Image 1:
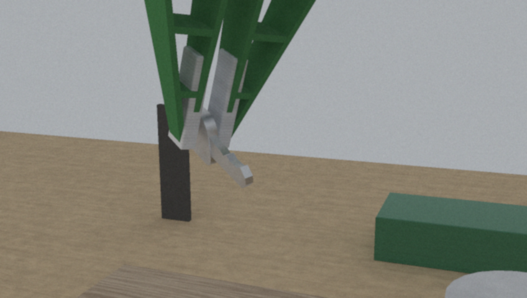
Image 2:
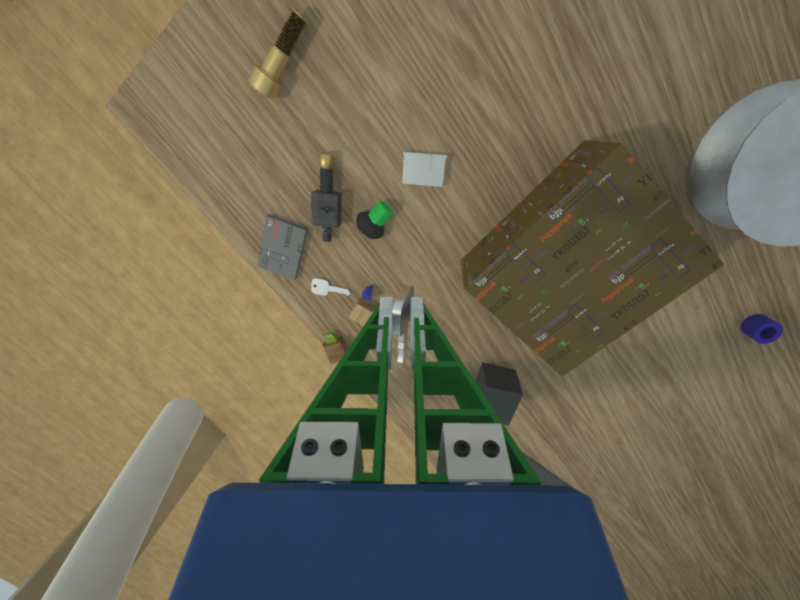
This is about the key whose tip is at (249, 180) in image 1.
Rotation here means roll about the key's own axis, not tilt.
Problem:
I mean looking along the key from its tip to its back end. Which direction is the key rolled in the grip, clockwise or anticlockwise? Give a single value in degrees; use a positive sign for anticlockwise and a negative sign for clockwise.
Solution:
19
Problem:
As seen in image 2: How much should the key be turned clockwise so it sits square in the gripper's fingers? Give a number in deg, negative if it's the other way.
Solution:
-19
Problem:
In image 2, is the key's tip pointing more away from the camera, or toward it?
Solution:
Away
